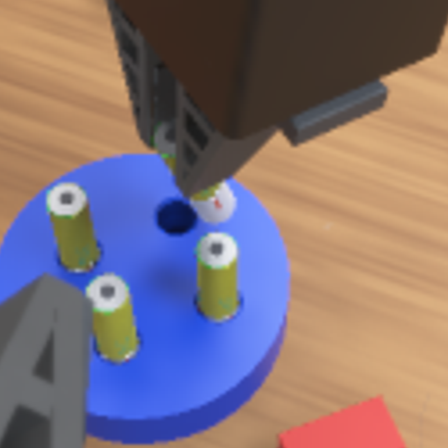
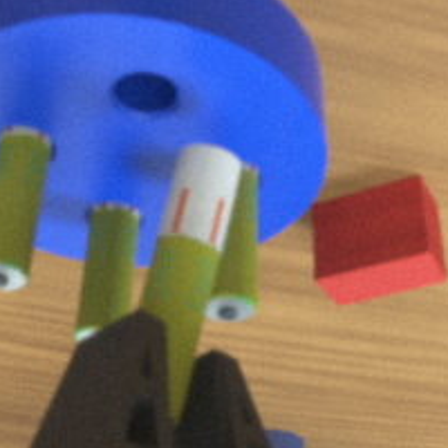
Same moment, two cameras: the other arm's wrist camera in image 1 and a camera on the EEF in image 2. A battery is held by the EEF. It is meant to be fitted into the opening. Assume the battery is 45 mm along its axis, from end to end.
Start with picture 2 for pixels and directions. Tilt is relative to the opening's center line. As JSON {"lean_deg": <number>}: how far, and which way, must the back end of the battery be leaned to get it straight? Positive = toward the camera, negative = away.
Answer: {"lean_deg": 11}

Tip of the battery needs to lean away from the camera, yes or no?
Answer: Yes

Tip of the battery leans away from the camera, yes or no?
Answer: No

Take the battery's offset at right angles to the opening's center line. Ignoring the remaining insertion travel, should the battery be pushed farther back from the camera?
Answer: No.

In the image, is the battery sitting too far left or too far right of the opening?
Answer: Right

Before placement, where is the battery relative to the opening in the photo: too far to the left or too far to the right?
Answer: It's too far to the right.

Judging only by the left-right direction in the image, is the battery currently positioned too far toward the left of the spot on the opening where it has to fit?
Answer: No

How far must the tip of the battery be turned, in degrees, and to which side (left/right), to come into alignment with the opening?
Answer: 10 degrees, left

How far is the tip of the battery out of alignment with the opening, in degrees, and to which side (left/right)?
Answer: 10 degrees, right
